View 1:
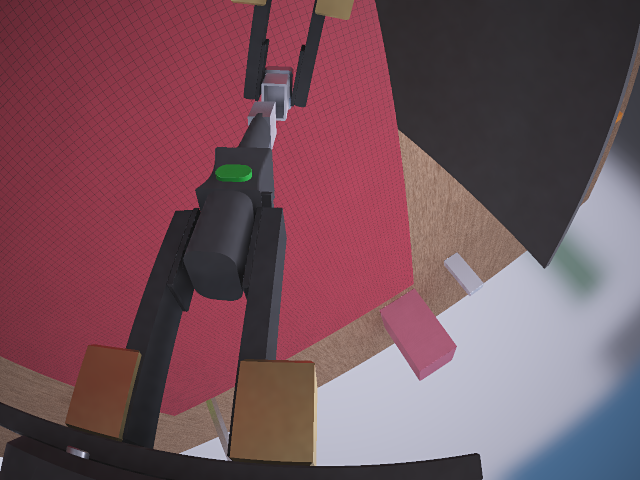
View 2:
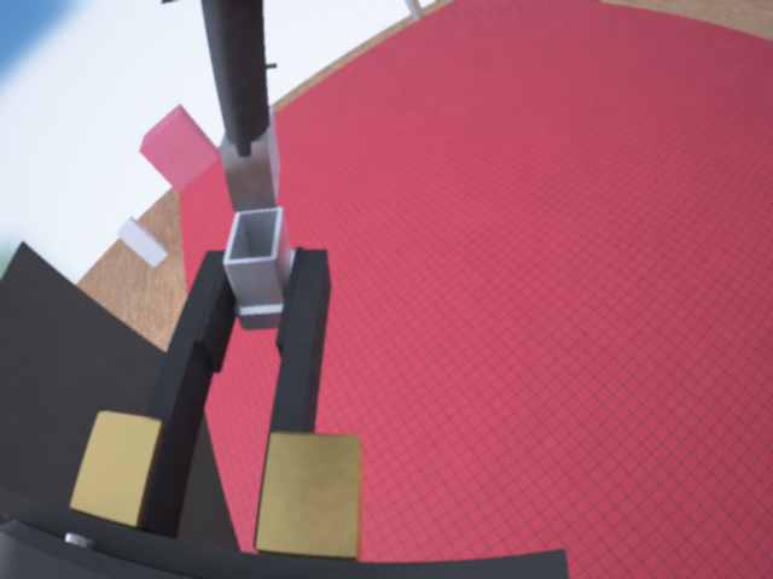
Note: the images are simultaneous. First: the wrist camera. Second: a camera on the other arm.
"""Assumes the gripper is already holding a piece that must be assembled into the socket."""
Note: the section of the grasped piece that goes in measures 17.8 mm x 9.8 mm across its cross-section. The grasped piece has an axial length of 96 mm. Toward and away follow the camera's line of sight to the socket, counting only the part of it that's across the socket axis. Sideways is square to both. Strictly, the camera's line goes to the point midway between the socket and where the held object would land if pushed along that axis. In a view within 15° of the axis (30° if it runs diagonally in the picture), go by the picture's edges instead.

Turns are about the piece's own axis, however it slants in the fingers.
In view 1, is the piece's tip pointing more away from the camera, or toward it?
away
